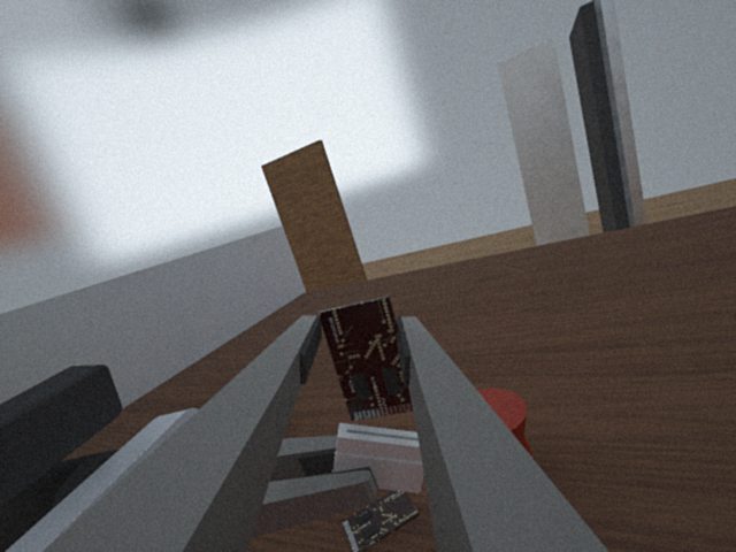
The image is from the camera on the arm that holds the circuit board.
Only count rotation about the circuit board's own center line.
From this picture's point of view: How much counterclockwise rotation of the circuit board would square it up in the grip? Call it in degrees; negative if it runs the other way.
7

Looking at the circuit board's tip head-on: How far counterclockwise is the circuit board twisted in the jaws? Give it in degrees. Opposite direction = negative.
7

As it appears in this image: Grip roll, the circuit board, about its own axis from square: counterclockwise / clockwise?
clockwise

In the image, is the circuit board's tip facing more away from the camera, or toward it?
away

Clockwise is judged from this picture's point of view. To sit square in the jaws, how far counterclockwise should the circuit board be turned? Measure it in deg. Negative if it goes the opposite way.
7
